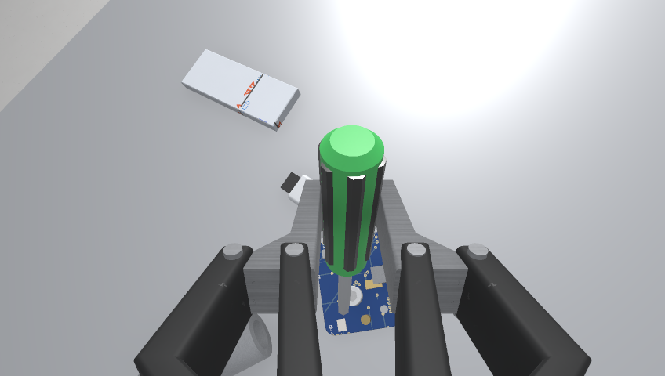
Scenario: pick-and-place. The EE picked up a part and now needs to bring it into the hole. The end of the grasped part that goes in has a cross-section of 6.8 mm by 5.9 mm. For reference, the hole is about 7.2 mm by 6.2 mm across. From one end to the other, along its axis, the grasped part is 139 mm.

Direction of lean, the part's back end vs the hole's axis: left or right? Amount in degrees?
9 degrees right
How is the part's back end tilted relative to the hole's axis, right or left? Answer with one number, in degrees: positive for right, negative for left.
9
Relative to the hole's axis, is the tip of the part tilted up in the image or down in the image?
down
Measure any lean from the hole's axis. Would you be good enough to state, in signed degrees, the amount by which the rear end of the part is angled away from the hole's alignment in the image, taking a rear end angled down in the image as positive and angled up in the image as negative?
-20°
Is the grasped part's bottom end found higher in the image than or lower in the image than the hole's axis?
lower
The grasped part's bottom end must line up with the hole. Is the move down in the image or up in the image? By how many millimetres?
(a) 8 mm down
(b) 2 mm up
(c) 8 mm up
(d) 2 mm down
c
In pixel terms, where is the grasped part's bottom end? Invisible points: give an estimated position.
(343, 309)
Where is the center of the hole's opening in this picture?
(351, 295)
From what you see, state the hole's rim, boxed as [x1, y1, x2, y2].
[346, 290, 357, 301]
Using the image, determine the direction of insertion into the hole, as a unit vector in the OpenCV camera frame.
[0.17, 0.31, 0.93]
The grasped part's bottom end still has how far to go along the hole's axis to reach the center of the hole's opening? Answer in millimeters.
Hard to tell when looking along the axis: roughly 0 to 14 mm. A side view would help.
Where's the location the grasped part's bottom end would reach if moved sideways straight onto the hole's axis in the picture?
(349, 295)
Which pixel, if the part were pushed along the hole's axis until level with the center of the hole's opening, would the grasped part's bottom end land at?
(345, 309)
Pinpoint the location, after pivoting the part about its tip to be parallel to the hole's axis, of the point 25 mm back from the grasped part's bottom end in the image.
(336, 311)
